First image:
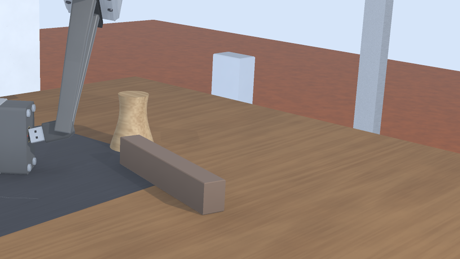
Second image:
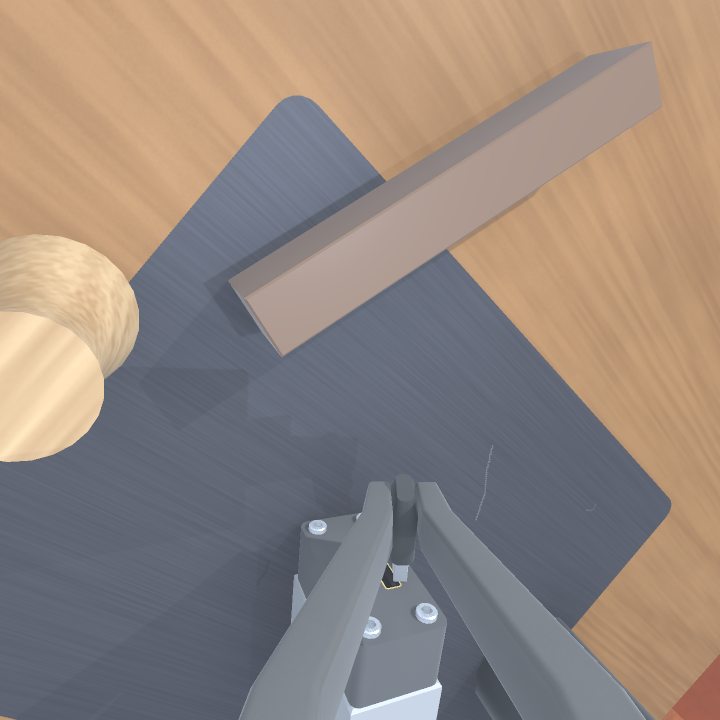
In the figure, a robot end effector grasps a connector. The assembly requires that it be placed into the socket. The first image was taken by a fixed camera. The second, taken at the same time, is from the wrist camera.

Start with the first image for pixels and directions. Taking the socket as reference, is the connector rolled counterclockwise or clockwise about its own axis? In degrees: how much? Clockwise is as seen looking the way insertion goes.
clockwise, 22 degrees

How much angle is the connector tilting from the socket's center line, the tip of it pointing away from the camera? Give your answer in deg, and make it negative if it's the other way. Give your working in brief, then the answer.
If it were straight, the connector would be seen about 77° from end-on
It's seen about 84° from end-on
Its rear end leans 84 - 77 = 7° away from the camera, so its tip points toward the camera
=> -7

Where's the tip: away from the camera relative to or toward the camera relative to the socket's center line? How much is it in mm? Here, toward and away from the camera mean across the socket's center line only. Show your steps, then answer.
The first image: tip at (29, 136), socket at (29, 134)
The second image: tip at (399, 565), socket at (385, 573)
Let g be the gap along the axis, d the offset away from the first image's camera, and s the offset downward in the first image
s ≈ 1.7 mm
In the first image it looks 0.8 mm out along the axis: 0.97 g + 0.23 d = 0.8
In the second image it looks 4.1 mm across the axis (right is positive): -0.97 d - 0.24 s = 4.1
Solving: g = 1.9 mm, d = -4.6 mm
=> toward, 4.6 mm

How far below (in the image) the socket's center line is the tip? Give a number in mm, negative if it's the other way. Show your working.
Tip at (29, 136), socket at (29, 134)
Gap along the axis ≈ 1.9 mm
Pushed straight in, it lands at (27, 136)
Its miss has a component of 2.0 px down in the image
Scale that way ≈ 1.16 px/mm
Offset = 2.0 / 1.16 = 1.7 mm
=> 1.7

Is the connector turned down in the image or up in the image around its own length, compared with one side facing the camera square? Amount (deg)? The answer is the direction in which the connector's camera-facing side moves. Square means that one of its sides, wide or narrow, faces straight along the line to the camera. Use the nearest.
Can't tell exactly from this view: probably between 22 degrees up and 11 degrees down. I'd look again from closer, or from another side.

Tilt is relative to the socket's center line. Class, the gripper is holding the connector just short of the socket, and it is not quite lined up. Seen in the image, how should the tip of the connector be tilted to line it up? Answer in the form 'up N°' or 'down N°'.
up 15°

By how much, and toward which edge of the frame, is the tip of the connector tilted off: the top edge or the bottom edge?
15° toward the bottom edge

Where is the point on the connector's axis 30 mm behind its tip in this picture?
(64, 128)

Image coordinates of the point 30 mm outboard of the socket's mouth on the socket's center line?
(63, 135)

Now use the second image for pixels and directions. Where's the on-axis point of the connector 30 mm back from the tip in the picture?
(403, 505)

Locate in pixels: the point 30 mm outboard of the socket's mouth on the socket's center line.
(395, 495)

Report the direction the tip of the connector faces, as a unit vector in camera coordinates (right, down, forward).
[0.00, 0.83, 0.56]

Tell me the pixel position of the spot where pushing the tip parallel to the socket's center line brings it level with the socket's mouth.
(398, 570)

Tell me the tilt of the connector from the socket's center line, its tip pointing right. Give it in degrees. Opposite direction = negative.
3

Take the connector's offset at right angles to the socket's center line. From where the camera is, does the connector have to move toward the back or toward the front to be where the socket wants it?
front

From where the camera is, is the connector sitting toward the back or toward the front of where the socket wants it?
back
